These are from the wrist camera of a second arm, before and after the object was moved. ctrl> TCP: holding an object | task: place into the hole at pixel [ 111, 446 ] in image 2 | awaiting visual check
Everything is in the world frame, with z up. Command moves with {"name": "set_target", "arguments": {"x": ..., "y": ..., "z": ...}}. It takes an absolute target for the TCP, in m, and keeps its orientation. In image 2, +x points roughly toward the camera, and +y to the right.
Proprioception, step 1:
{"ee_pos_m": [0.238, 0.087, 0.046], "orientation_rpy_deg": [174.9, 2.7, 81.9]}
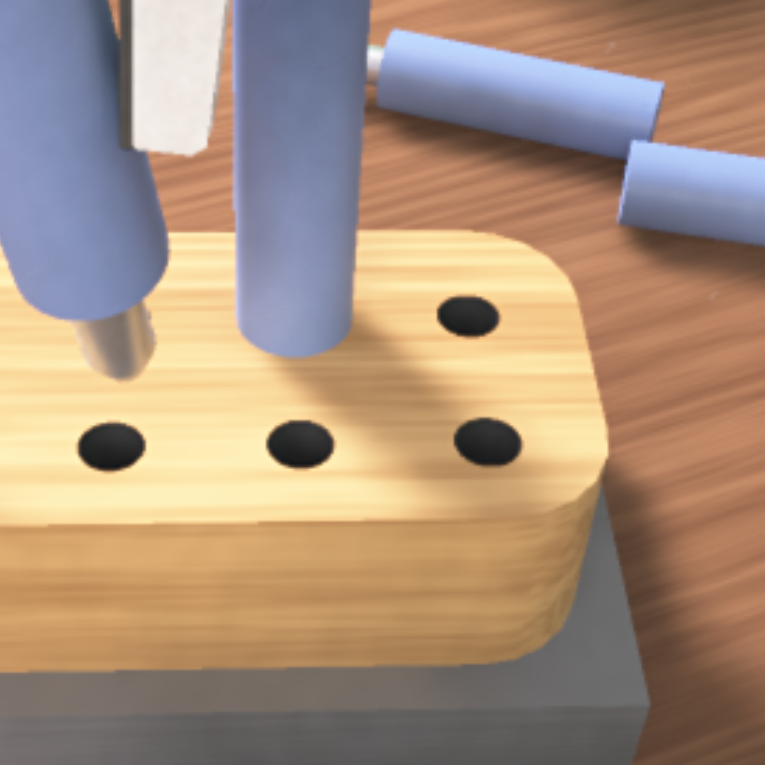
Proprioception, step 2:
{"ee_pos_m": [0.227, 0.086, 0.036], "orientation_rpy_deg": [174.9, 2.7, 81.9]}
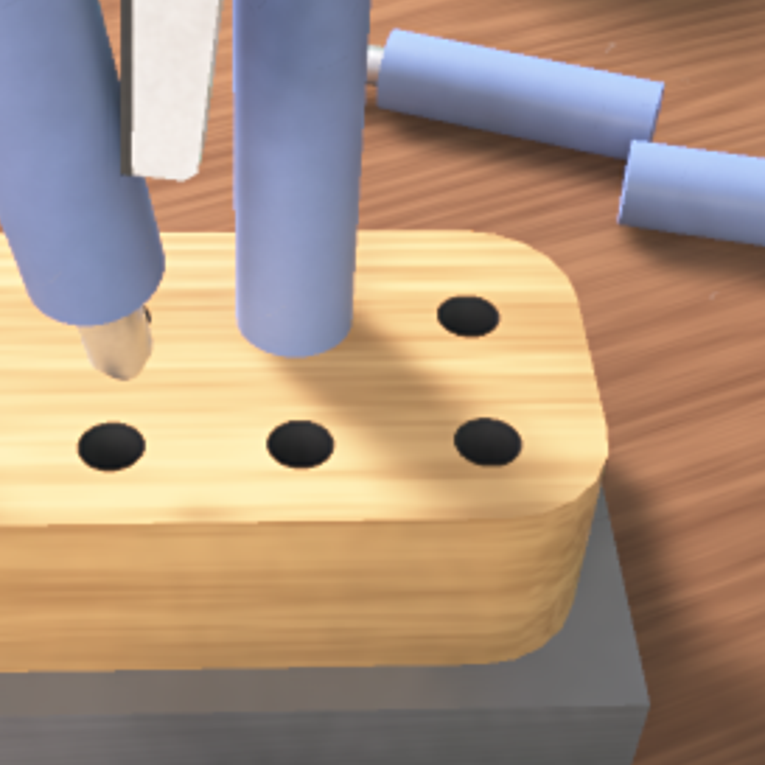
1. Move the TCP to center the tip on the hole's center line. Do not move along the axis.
{"name": "set_target", "arguments": {"x": 0.228, "y": 0.084, "z": 0.036}}
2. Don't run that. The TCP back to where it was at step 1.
{"name": "set_target", "arguments": {"x": 0.238, "y": 0.087, "z": 0.046}}
